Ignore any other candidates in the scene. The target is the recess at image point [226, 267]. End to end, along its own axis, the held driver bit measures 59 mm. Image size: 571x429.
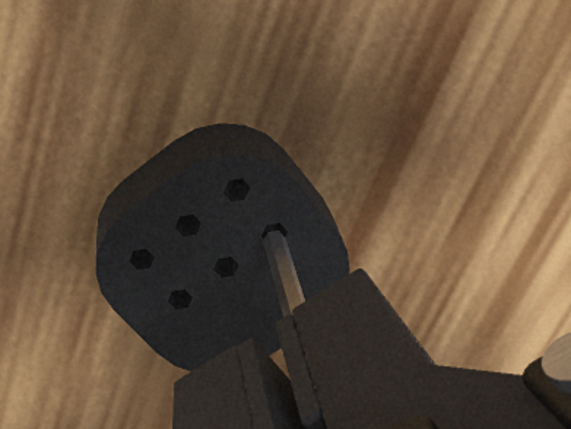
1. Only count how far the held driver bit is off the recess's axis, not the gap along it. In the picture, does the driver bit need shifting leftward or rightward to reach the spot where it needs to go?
It needs shifting leftward.
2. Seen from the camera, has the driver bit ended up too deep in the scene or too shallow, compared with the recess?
Too shallow
